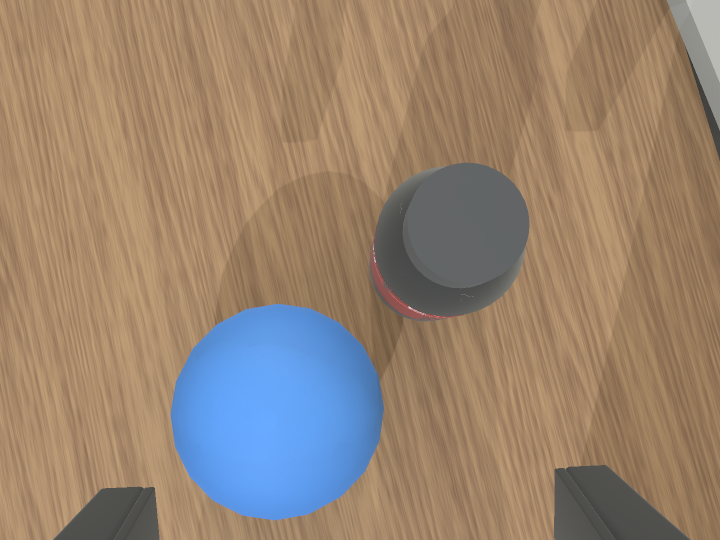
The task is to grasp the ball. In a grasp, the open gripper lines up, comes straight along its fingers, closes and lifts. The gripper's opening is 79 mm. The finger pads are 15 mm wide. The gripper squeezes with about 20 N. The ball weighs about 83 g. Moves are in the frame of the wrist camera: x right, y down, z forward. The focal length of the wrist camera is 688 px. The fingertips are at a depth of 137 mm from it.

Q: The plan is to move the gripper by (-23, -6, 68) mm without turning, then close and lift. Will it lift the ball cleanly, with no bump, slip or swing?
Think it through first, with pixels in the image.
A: Open fingertips: (146, 419) and (411, 407)
Their height above the table: 39 mm
Way in: clear.
The fingers overlap it by 25 mm from their tips.
Width at the pads: 61 mm
Once gripped, the pads press on it about 10° from head-on.
Weight: about 83 g
Center of mass: (278, 408)
The pads can hold that.
Answer: Yes.
